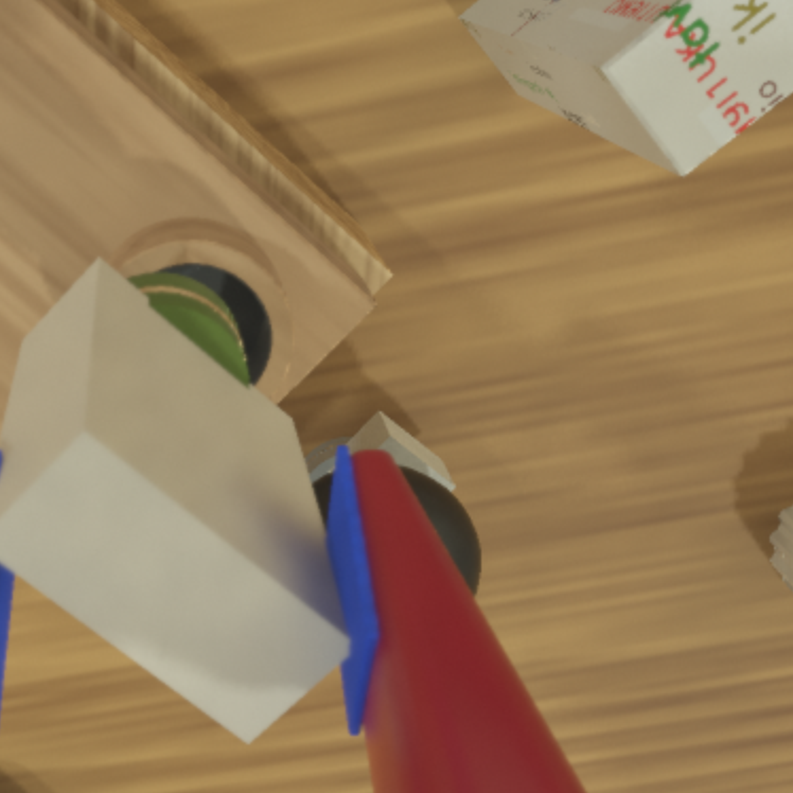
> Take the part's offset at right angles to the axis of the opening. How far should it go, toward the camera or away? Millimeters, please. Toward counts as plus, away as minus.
-3 mm

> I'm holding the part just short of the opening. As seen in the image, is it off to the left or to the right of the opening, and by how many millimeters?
To the left, 5 mm

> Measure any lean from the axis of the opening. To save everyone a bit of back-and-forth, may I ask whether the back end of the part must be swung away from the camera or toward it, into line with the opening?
Toward
